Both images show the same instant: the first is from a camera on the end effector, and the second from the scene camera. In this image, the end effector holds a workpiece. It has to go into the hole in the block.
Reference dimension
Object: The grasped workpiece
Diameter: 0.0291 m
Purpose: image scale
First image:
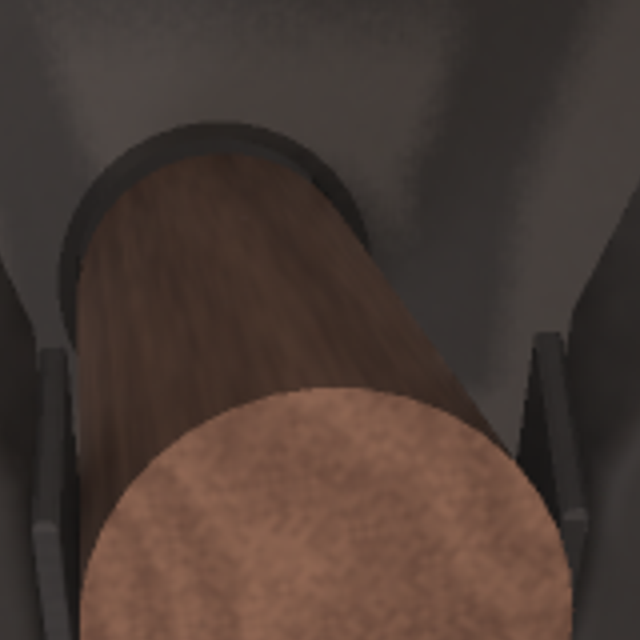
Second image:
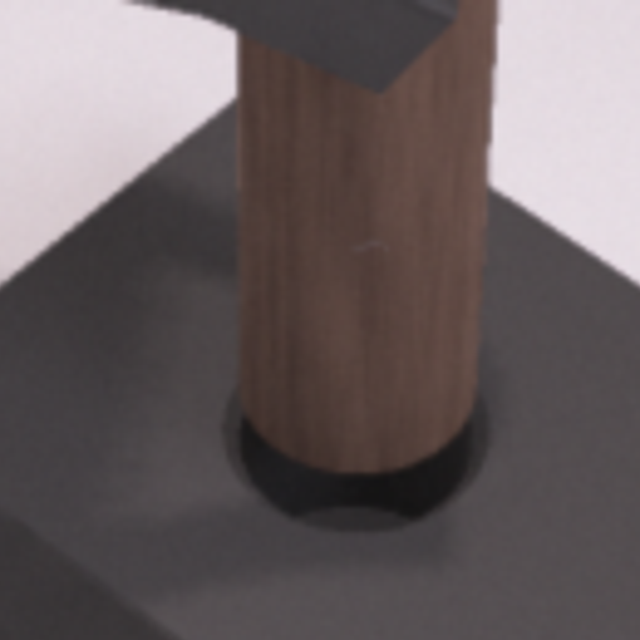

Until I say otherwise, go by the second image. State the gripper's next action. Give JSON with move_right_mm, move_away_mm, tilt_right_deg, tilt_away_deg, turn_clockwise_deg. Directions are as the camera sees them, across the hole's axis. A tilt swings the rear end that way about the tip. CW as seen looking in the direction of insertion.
{"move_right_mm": 0.0, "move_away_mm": 0.0, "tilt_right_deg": 0, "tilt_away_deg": 0, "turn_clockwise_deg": 0}
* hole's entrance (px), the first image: (215, 282)
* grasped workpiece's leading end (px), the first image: (220, 298)
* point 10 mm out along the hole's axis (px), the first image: (221, 301)
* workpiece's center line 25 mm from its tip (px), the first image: (237, 353)
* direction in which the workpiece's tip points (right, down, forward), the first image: [0.02, -0.35, 0.94]
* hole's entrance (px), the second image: (356, 429)
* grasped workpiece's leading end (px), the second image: (357, 381)
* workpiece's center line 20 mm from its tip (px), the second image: (360, 266)
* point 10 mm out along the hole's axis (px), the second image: (357, 374)
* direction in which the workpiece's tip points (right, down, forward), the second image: [0.01, 0.49, 0.87]
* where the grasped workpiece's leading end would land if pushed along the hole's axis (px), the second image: (356, 429)
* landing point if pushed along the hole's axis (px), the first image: (215, 281)
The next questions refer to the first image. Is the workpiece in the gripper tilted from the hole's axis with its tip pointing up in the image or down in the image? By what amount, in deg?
0 degrees
